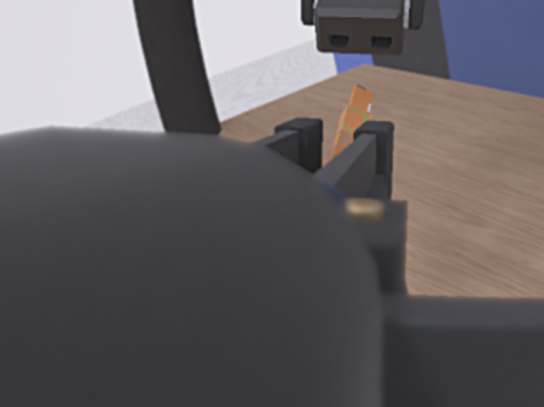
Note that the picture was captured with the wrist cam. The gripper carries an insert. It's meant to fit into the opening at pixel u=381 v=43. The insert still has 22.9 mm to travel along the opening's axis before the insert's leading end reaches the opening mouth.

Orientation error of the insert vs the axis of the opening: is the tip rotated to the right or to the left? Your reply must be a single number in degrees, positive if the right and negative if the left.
+2
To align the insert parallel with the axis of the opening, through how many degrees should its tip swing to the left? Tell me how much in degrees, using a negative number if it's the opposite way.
+2
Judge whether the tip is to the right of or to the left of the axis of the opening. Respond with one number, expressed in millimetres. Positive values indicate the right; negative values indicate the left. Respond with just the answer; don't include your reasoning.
-3.3
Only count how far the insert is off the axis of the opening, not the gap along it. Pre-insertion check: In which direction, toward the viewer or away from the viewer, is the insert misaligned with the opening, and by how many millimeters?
Away from the viewer, 7.4 mm
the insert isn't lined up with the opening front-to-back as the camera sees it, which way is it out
back, away from the camera
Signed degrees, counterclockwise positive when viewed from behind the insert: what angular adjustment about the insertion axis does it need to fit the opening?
+28
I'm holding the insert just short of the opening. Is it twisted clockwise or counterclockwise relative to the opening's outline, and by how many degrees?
Clockwise, 28 degrees.
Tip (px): (362, 92)
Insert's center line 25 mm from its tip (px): (350, 139)
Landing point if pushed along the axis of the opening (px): (369, 57)
